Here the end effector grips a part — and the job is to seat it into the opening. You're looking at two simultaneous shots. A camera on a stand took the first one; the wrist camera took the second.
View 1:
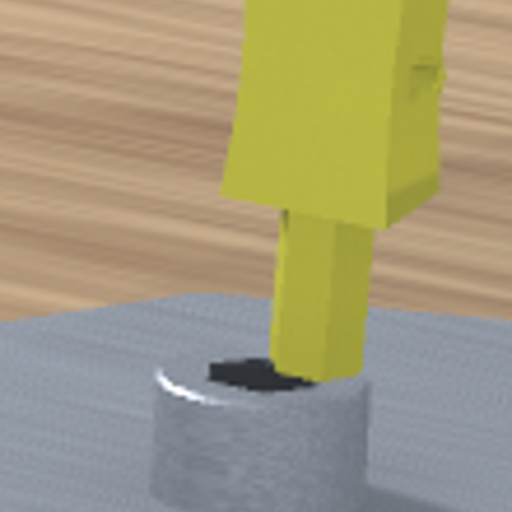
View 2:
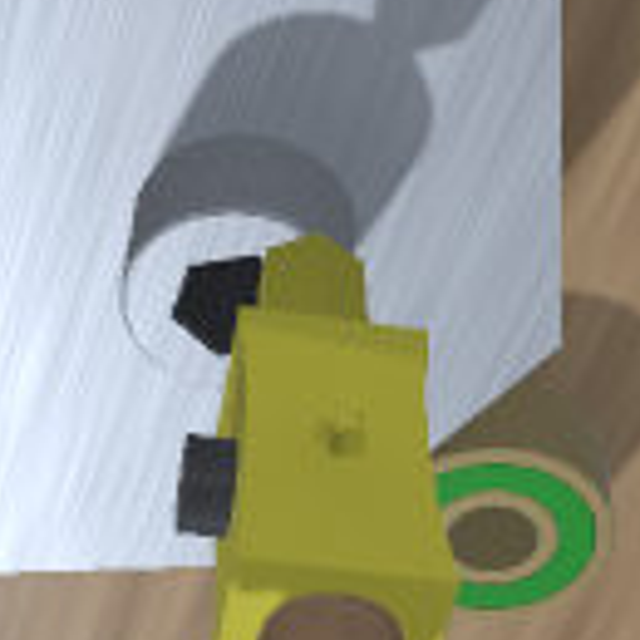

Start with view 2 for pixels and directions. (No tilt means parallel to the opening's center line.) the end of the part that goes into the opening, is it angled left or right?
left
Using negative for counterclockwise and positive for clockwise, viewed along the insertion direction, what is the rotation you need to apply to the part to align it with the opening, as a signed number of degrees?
+8°
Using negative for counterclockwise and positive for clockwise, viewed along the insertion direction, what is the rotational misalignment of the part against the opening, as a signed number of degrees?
-8°
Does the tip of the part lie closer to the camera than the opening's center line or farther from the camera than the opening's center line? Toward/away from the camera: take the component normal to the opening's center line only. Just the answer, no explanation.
Closer
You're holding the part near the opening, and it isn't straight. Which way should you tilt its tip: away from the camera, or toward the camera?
toward
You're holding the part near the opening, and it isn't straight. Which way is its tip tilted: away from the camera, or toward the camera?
away
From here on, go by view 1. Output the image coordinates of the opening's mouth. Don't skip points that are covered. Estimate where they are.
[263, 375]
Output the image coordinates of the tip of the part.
[314, 365]
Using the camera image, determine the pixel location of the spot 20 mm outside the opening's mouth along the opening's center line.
[275, 158]
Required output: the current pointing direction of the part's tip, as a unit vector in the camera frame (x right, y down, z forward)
[-0.06, 0.95, 0.31]
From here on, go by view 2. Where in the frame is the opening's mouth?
[236, 306]
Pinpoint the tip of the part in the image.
[310, 275]
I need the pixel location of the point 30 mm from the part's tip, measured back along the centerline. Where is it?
[320, 542]
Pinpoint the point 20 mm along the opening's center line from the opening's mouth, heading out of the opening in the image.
[220, 477]
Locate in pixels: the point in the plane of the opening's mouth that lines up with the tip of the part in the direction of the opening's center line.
[311, 251]
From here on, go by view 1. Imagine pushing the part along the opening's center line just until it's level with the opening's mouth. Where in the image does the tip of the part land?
[312, 400]
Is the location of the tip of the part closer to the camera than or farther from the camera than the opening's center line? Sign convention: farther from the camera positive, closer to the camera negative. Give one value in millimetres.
-7.1
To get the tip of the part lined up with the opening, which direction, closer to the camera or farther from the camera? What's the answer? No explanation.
Farther
